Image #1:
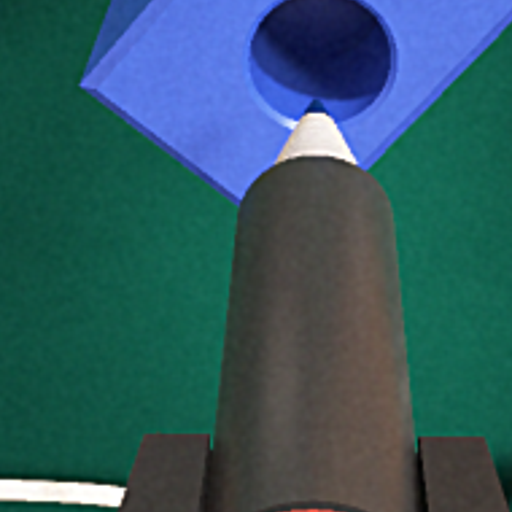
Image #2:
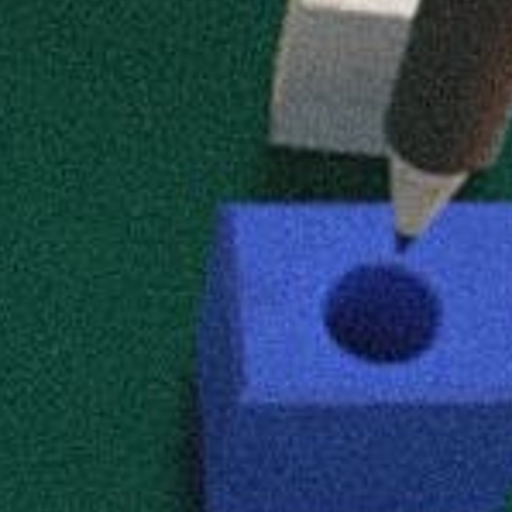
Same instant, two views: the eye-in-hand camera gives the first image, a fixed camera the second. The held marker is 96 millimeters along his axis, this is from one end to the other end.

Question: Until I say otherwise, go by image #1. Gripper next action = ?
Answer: It's lined up and straight, so slide it straight in.
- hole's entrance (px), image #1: (319, 62)
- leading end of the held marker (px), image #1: (315, 105)
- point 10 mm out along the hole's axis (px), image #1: (319, 91)
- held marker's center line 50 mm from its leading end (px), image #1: (314, 322)
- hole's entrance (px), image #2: (380, 311)
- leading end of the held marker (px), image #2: (400, 250)
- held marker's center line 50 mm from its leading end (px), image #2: (468, 43)
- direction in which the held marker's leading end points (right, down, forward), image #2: [-0.02, 0.45, 0.89]
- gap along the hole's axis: 16 mm
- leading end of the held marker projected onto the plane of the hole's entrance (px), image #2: (381, 306)
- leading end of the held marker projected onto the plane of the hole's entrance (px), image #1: (316, 56)
